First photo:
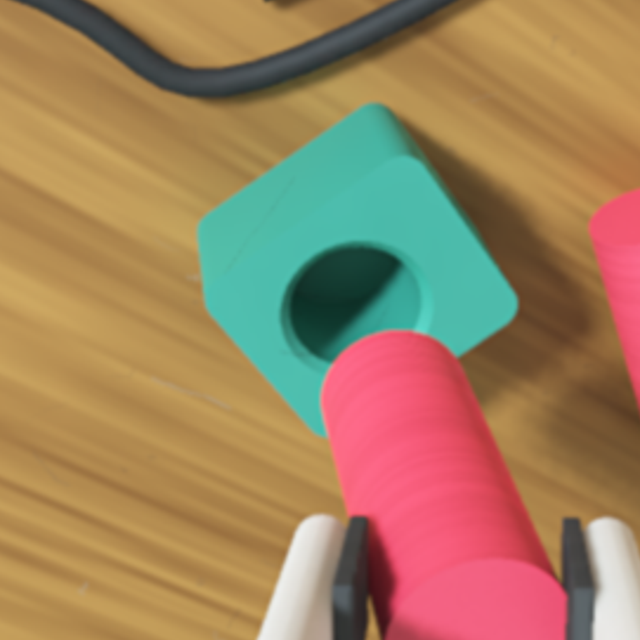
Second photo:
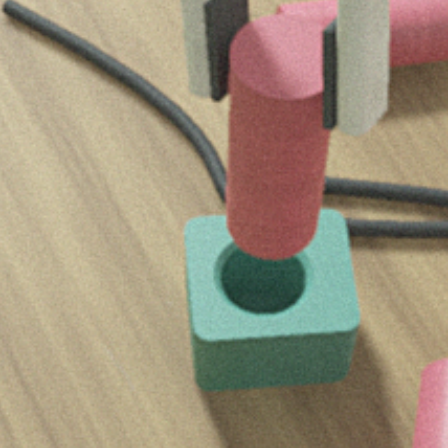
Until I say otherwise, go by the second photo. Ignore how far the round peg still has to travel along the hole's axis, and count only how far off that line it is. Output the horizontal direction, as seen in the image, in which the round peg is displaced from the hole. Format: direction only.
right
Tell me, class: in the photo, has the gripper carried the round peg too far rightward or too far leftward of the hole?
It has carried it too far rightward.
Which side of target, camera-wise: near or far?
Near.
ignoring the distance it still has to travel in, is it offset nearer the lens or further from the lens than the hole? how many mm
nearer the lens, 1.7 mm
